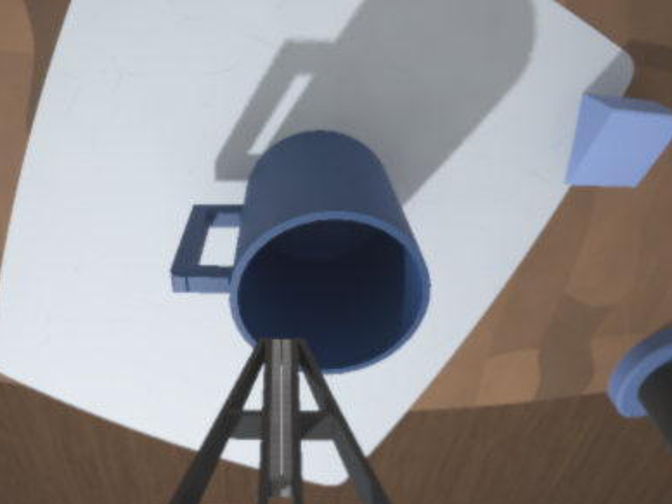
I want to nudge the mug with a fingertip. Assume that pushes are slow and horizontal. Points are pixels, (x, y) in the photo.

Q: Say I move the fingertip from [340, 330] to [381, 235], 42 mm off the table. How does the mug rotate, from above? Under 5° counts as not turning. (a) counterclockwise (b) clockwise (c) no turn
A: a
